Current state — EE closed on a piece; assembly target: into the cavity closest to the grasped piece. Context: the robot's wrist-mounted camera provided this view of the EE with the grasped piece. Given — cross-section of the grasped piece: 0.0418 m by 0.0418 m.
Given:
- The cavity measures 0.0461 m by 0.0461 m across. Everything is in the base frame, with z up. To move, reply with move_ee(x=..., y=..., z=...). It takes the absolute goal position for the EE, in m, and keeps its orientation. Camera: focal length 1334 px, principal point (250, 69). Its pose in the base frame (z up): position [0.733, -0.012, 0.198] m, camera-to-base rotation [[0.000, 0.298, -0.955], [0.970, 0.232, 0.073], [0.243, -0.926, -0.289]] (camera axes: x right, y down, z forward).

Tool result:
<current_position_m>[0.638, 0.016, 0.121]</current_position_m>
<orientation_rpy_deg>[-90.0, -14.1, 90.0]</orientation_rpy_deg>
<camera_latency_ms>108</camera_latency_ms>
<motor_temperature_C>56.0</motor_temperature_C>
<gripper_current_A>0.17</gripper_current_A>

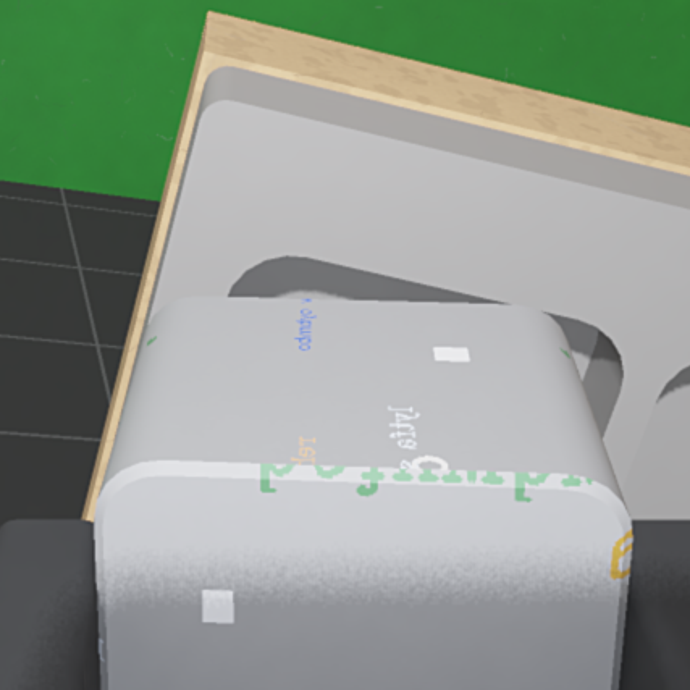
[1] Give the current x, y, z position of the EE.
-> [0.638, 0.016, 0.121]
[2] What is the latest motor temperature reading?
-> 56.0 C
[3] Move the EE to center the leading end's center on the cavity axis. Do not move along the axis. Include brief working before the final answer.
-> Now at [0.638, 0.016, 0.121]
Move by [0.000, 0.007, -0.007]
x: 0.638 + 0.000 = 0.638
y: 0.016 + 0.007 = 0.023
z: 0.121 - 0.007 = 0.114
Answer: move_ee(x=0.638, y=0.023, z=0.114)
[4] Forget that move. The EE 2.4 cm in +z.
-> move_ee(x=0.638, y=0.016, z=0.145)
